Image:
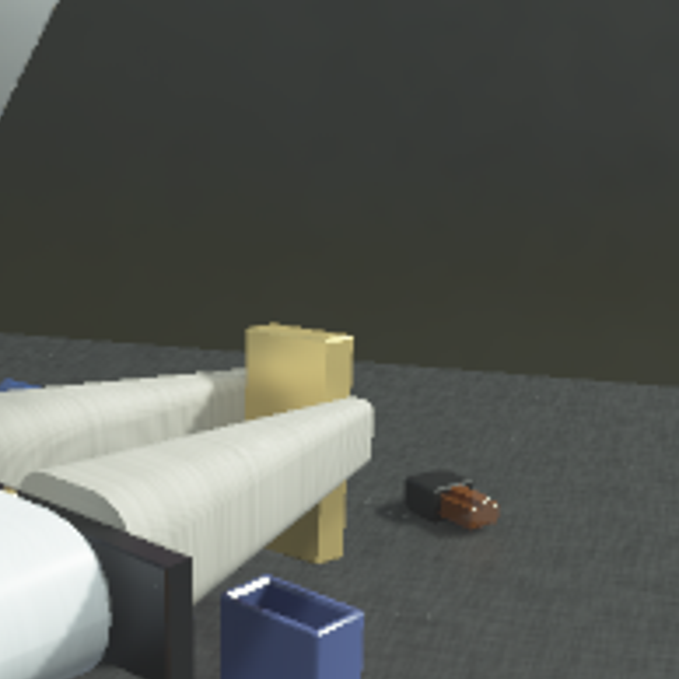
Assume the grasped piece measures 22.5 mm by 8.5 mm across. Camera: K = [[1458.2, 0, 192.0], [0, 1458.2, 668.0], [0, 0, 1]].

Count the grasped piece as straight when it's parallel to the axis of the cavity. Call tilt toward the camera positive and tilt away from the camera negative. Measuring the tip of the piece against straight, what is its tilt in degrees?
+6°
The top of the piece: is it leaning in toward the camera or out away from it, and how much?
Out away from the camera, 6 degrees
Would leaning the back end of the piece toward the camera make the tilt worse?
No
